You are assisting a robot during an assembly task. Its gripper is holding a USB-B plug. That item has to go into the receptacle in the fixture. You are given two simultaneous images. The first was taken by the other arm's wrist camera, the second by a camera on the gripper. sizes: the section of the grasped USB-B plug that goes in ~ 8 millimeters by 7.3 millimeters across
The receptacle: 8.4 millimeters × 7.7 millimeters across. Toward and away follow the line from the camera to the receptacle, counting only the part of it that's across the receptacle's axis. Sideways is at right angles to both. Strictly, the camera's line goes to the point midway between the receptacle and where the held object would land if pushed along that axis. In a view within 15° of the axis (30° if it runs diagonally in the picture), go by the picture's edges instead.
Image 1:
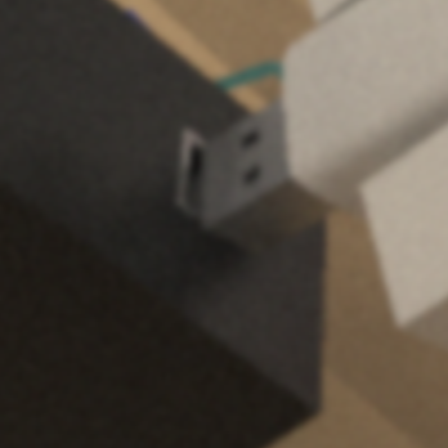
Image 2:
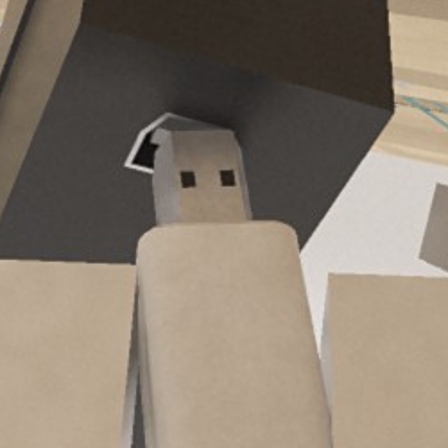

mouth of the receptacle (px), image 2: [185, 150]
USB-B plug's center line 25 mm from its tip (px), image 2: [230, 398]
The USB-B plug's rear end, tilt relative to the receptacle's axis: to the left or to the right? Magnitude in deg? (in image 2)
right, 9°
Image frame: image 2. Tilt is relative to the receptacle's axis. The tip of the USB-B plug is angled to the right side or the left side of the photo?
It is angled to the left side.
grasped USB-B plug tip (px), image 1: [235, 203]
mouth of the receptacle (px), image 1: [220, 196]
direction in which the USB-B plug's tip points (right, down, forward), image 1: [-0.68, 0.40, 0.62]
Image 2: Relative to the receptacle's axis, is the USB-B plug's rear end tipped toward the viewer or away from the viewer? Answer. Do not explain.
away
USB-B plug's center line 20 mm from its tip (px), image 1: [417, 96]
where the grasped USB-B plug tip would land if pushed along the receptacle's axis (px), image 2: [197, 146]
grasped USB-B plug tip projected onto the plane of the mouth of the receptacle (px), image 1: [228, 209]
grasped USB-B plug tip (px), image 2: [197, 153]
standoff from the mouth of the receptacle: 0.9 mm
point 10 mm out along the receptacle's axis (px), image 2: [178, 236]
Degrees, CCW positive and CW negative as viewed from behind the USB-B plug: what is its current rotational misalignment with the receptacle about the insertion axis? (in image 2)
14°
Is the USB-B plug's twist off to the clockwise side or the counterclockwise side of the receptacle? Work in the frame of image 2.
counterclockwise
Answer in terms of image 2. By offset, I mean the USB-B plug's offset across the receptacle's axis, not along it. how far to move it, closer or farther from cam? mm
farther, 0.6 mm
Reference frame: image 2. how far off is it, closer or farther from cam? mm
closer, 0.6 mm
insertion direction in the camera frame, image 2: [0.05, -0.68, 0.73]
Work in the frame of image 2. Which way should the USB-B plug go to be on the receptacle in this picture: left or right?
left
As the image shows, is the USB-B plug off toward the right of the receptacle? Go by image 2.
Yes
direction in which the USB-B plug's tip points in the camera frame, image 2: [-0.11, -0.71, 0.69]
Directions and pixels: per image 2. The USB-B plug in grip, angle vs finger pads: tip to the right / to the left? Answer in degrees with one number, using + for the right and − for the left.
-9
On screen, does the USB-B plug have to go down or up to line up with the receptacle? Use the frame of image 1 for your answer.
Up
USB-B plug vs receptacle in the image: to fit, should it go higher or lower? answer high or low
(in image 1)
high
